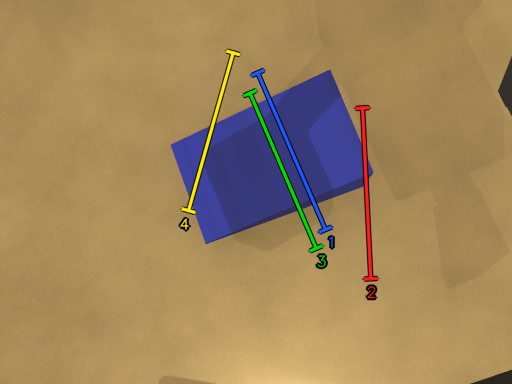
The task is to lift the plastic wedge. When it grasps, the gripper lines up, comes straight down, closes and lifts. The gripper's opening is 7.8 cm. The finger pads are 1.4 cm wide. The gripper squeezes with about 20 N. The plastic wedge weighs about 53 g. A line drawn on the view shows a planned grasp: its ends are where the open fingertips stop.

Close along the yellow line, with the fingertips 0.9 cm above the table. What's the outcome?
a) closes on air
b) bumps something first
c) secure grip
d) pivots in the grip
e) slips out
e
